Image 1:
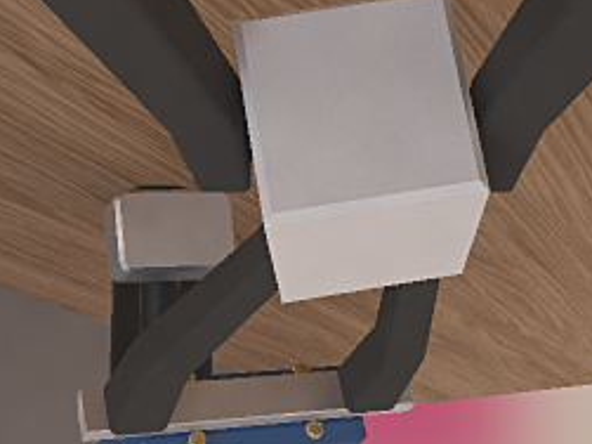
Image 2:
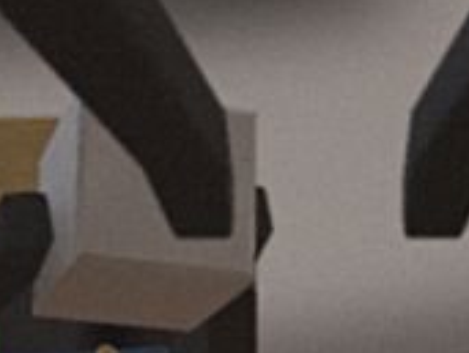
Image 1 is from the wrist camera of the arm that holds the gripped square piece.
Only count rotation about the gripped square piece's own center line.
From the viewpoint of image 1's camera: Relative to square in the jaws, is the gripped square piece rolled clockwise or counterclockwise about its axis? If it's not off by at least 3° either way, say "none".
Counterclockwise
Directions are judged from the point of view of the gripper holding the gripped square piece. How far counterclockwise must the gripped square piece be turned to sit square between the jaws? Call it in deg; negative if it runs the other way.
-9.7
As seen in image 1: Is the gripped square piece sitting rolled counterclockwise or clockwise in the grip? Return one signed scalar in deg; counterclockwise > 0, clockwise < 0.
9.7
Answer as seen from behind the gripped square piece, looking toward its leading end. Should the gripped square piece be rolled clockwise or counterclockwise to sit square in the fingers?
Clockwise
